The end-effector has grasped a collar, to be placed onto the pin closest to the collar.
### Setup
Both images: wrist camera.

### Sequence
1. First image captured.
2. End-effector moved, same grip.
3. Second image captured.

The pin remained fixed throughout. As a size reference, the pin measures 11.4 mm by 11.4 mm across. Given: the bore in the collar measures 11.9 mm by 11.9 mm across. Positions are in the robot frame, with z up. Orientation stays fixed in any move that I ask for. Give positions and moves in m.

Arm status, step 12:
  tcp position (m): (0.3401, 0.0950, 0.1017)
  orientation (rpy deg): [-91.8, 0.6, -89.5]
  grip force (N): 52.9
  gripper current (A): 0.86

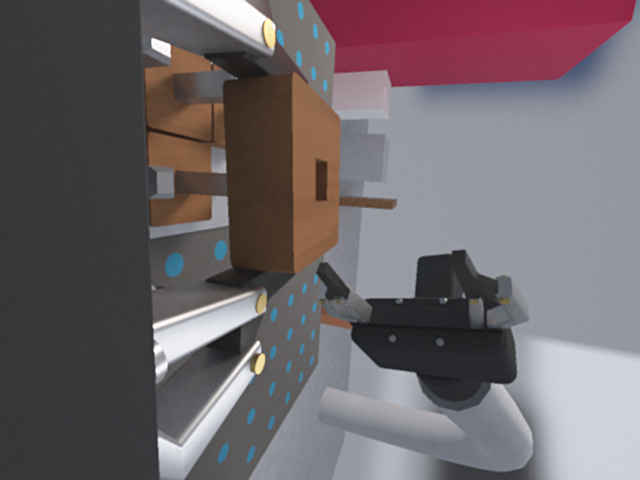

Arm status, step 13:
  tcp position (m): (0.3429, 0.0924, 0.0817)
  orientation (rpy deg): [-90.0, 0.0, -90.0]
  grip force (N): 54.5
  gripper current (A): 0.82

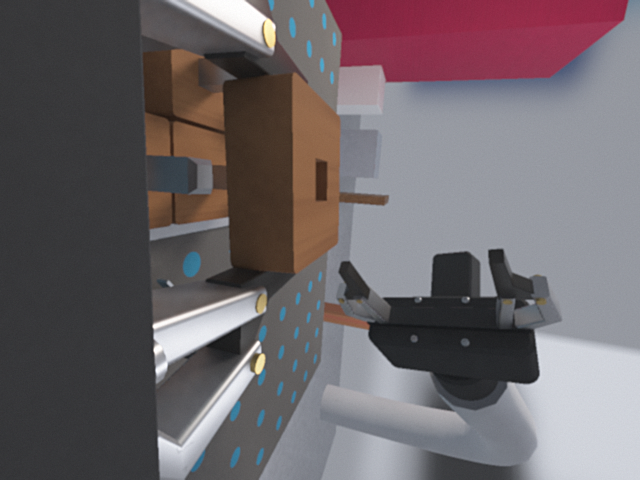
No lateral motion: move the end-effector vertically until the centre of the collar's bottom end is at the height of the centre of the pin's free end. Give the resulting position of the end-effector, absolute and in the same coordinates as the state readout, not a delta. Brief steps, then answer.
Now at (0.3429, 0.0924, 0.0817)
Move by (0.0000, 0.0000, -0.0228)
x: 0.3429 + 0.0000 = 0.3429
y: 0.0924 + 0.0000 = 0.0924
z: 0.0817 - 0.0228 = 0.0589
Answer: (0.3429, 0.0924, 0.0589)
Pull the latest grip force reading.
54.5 N
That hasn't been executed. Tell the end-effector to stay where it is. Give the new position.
(0.3429, 0.0924, 0.0817)
